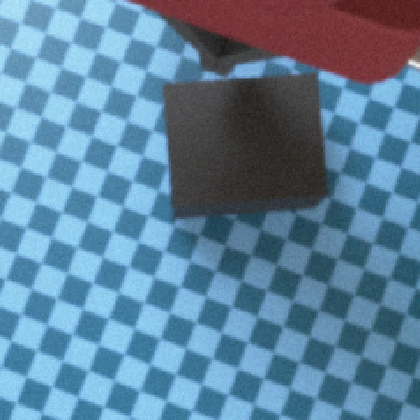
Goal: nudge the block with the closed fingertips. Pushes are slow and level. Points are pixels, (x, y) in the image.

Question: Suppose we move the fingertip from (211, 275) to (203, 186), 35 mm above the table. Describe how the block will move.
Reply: It slides, and turns clockwise by about 20° (seen from above).
